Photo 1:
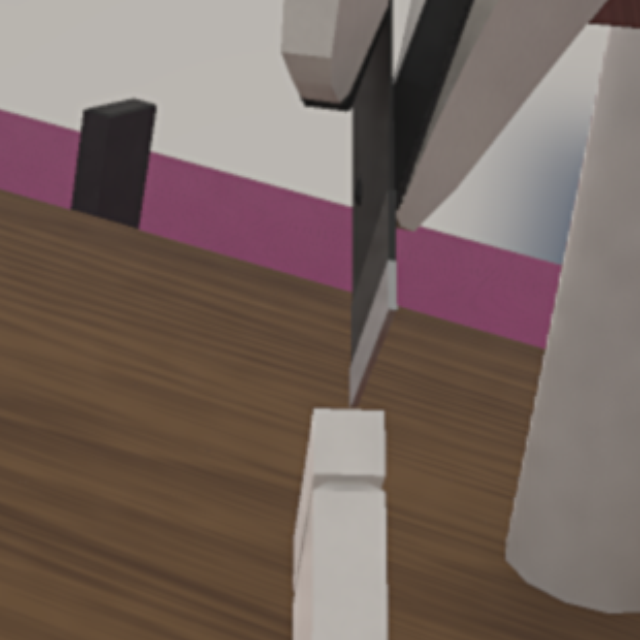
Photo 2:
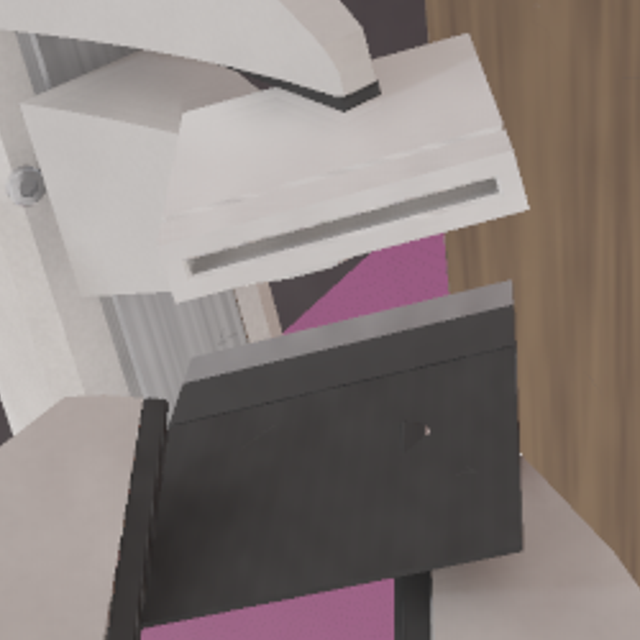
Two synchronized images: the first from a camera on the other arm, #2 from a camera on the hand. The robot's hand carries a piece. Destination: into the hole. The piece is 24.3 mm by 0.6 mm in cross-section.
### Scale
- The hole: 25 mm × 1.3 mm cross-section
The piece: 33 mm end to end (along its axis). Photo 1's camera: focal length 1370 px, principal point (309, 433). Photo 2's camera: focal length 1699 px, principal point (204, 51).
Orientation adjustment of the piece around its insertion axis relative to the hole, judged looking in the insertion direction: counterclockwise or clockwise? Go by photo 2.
clockwise
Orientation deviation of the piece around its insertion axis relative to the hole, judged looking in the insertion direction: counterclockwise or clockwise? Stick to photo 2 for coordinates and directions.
counterclockwise
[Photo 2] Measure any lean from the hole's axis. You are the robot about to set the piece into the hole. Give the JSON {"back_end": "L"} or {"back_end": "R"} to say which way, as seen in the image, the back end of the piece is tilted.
{"back_end": "L"}
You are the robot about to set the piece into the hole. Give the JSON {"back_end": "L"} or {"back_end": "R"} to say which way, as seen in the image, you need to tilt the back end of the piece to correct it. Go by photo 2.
{"back_end": "R"}
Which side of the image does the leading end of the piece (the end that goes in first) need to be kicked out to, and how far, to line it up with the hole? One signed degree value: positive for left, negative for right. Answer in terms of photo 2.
6°
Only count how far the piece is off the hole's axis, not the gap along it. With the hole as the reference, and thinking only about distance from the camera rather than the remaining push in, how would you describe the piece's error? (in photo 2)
Further from the camera than the target
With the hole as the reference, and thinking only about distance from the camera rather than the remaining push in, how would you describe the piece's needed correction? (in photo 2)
Closer to the camera
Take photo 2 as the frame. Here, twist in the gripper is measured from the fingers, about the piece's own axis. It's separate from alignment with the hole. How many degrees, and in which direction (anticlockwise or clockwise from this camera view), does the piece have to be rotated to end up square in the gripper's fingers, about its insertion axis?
23°, clockwise
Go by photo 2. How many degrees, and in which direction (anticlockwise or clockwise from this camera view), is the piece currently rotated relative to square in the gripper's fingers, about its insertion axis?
23°, anticlockwise
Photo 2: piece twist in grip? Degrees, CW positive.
-23°
